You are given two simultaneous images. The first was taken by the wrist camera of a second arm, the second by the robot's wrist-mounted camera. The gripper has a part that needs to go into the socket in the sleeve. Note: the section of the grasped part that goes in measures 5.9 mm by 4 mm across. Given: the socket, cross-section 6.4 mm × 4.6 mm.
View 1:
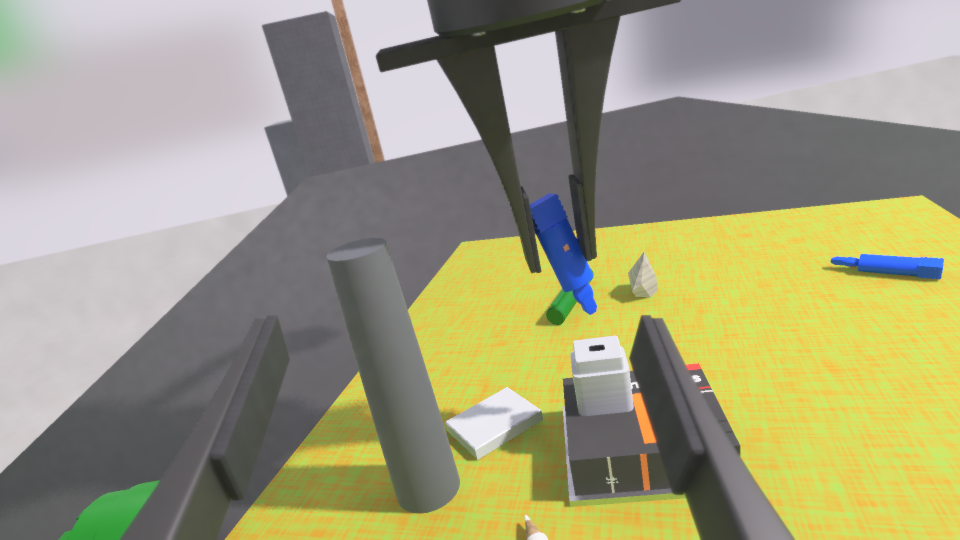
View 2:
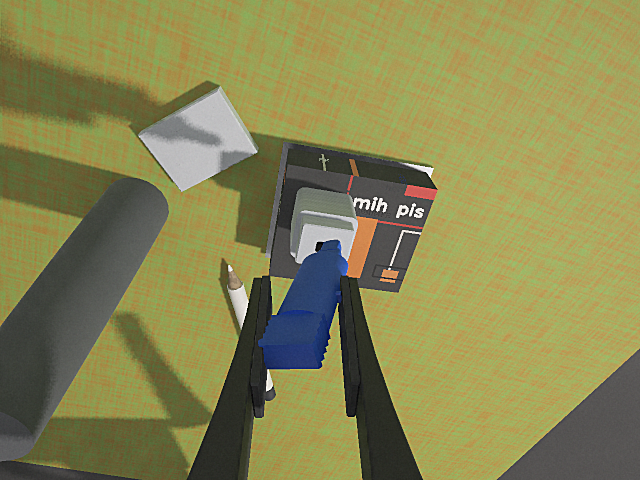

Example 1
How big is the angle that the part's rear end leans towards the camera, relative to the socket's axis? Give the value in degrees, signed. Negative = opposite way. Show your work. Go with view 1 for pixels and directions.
If it were straight, the part would be seen about 62° from end-on
It's seen about 64° from end-on
Its rear end leans 64 - 62 = 2° further from the camera, so its tip points nearer to the camera
Answer: -2
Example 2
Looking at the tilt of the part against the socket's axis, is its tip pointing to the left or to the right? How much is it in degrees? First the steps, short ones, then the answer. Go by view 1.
Tip at (592, 312)
50 mm back along its center line: (546, 215)
If it were straight, that would be at (577, 206)
The difference has a component of 32.4 px to the left
At about 2.41 px/mm, that's 32.4 / 2.41 = 13.4 mm
Its rear end leans asin(13.4 / 50) = 16° that way, so its tip points to the right
Answer: 16° right
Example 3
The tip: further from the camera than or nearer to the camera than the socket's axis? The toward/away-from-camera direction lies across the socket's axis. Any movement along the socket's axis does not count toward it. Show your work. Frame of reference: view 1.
View 1: tip at (592, 312), socket at (596, 348)
View 2: tip at (334, 242), socket at (324, 247)
Let g be the gap along the axis, d the offset away from view 1's camera, and s the offset to the right in view 1
s ≈ 0.2 mm
In view 1 it looks 15.8 mm out along the axis: 0.85 g + 0.52 d = 15.8
In view 2 it looks -1.5 mm out along the axis: 0.56 g - 0.79 d + 0.26 s = -1.5
Solving: g = 12.1 mm, d = 10.6 mm
Answer: Further
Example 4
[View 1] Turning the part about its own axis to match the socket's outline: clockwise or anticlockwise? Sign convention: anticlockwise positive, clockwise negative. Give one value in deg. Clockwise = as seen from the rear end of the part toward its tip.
-24
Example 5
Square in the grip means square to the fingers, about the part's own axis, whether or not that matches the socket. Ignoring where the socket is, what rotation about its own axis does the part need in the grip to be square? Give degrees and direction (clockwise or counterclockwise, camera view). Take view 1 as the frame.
14° clockwise
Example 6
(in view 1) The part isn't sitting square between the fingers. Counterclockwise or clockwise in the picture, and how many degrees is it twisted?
Counterclockwise, 14°
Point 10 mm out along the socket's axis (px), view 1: (594, 328)
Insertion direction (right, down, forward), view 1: [0.20, 0.91, 0.36]
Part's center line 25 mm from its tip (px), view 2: (318, 282)
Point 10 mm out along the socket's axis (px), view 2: (326, 262)
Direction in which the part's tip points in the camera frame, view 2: [0.21, -0.46, 0.86]
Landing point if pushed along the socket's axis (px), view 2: (331, 224)
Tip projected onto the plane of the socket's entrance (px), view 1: (595, 336)
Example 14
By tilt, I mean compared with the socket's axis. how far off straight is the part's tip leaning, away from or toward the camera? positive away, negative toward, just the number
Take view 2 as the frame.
+6°
